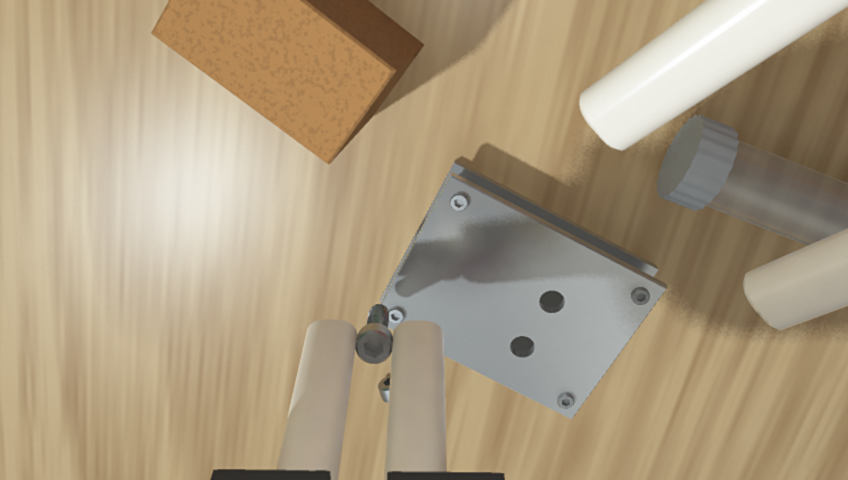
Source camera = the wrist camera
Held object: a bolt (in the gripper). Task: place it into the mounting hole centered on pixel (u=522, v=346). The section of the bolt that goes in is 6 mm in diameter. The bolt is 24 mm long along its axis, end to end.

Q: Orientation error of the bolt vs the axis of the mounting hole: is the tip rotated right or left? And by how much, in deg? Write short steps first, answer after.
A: Tip at (379, 313)
20 mm back along its center line: (374, 341)
If it were straight, that would be at (365, 348)
The difference has a component of 7.9 px right
At about 3.89 px/mm, that's 7.9 / 3.89 = 2.0 mm
Its tail end leans asin(2.0 / 20) = 6° that way, so its tip points left
Answer: left, 6°
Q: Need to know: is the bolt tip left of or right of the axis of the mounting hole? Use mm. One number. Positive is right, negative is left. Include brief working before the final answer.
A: Tip at (379, 313), mounting hole at (522, 346)
Gap along the axis ≈ 10.2 mm
Pushed straight in, it lands at (385, 297)
Its miss has a component of 143.2 px left
Scale that way ≈ 3.37 px/mm
Offset = 143.2 / 3.37 = 42.5 mm
Answer: -42.5
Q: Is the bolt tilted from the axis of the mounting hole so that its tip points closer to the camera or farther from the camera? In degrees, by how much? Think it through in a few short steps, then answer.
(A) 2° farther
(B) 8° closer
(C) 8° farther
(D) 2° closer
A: If it were straight, the bolt would be seen about 29° from end-on
It's seen about 21° from end-on
Its tail end leans 29 - 21 = 8° closer to the camera, so its tip points farther from the camera
Answer: C
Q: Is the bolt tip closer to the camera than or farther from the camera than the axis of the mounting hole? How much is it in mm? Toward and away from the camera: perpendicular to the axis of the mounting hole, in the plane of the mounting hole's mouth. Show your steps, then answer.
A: Tip at (379, 313), mounting hole at (522, 346)
Gap along the axis ≈ 10.2 mm
Pushed straight in, it lands at (385, 297)
Its miss has a component of 27.2 px closer to the camera
Scale that way ≈ 2.99 px/mm
Offset = 27.2 / 2.99 = 9.1 mm
Answer: closer, 9.1 mm
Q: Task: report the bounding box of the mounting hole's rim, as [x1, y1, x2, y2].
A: [510, 336, 534, 357]
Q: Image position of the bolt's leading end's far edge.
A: (378, 322)
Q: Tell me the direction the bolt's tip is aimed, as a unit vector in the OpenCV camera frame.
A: [-0.01, -0.26, 0.97]
